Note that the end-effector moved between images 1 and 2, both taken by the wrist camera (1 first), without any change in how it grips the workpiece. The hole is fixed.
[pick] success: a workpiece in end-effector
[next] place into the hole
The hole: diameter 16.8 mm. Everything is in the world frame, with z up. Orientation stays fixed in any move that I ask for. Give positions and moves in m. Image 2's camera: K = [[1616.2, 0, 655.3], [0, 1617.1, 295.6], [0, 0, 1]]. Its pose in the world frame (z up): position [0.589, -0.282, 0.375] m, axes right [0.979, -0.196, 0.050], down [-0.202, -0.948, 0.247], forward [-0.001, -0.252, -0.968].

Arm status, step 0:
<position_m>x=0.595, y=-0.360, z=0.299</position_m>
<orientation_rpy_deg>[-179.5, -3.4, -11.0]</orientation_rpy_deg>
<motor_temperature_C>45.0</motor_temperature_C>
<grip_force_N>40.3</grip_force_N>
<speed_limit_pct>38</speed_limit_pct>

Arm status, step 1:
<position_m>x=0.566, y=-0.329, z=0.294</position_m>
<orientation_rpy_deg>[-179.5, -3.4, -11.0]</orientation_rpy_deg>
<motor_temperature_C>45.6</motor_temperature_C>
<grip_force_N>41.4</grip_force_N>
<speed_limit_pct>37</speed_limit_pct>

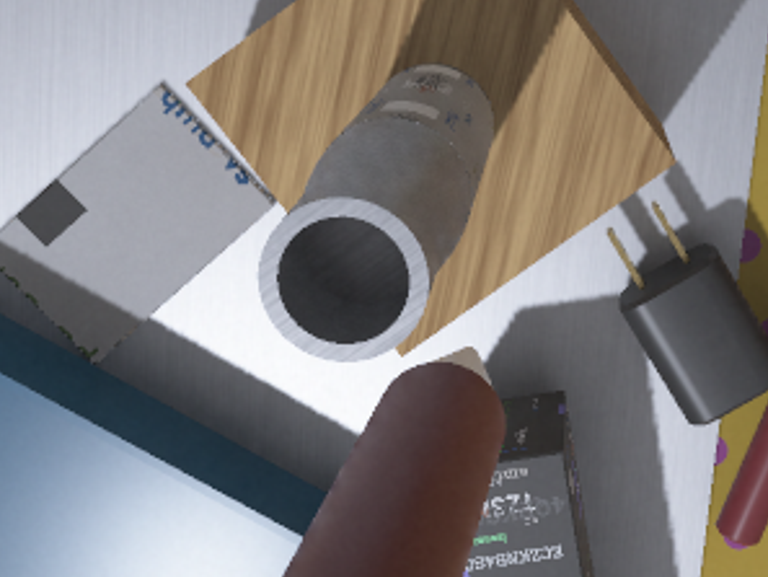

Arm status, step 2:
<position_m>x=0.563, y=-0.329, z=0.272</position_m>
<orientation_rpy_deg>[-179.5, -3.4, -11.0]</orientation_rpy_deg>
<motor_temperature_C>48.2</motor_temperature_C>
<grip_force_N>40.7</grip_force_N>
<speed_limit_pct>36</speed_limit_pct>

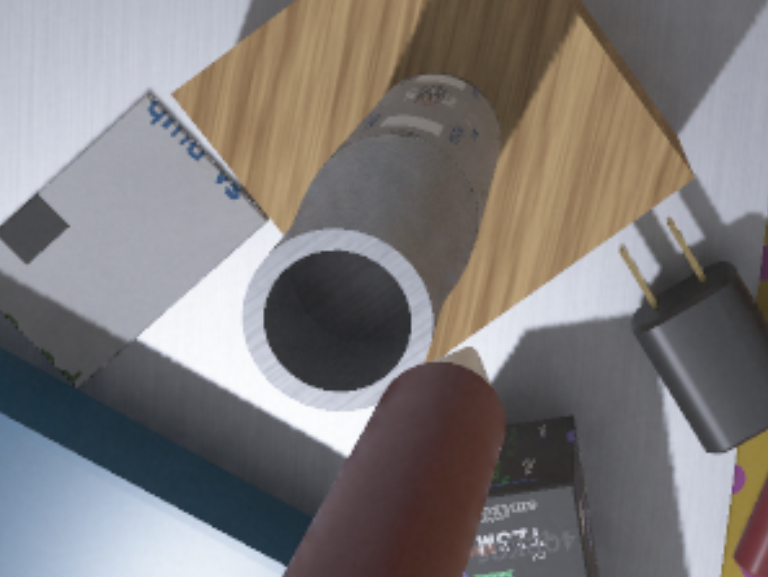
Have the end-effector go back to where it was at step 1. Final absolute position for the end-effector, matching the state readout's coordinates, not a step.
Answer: x=0.566, y=-0.329, z=0.294

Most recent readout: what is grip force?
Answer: 40.7 N
